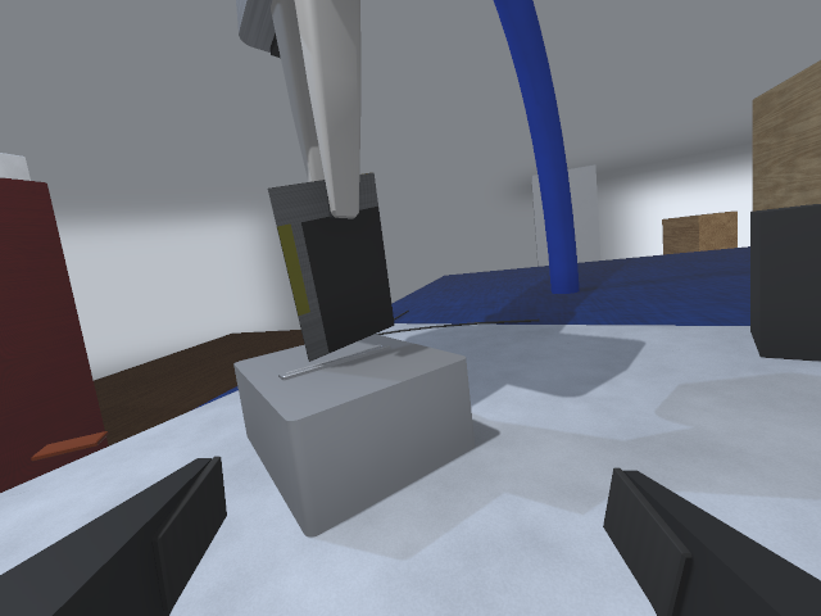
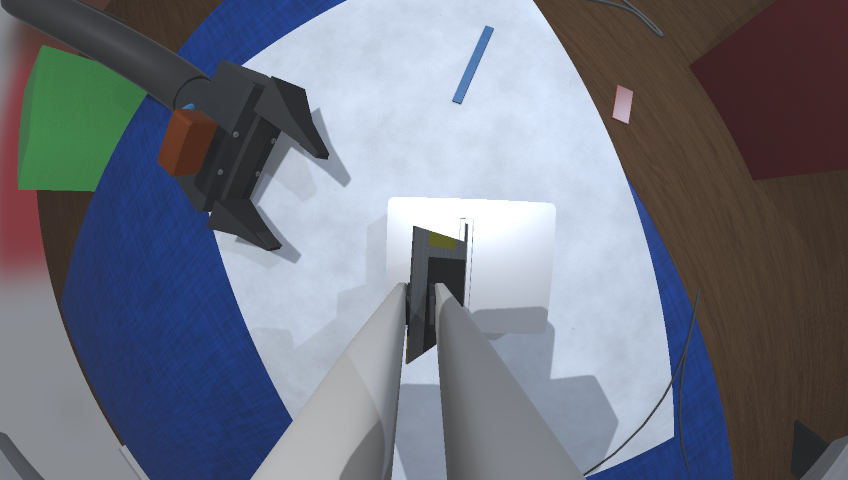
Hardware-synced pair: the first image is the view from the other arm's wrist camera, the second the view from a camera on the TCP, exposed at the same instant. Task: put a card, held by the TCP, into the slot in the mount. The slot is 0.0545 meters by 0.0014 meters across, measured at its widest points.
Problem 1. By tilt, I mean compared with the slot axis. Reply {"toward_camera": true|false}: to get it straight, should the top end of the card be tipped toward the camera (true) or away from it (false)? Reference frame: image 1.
{"toward_camera": false}
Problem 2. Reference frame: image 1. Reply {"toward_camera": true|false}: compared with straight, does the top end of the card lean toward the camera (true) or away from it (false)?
{"toward_camera": true}
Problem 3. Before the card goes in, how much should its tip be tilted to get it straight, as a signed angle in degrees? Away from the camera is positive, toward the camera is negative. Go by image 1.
-14°
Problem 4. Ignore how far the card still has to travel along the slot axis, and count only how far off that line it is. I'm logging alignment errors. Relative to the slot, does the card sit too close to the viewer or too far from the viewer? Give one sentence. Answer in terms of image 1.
It sits too far from the viewer.
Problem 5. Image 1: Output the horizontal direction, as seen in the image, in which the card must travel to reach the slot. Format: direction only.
left
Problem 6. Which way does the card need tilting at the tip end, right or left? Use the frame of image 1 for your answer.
Left
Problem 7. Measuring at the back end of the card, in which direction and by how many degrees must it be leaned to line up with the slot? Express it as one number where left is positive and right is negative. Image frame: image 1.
-2°
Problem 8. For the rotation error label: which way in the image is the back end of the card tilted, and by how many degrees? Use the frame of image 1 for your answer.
Left, 2°
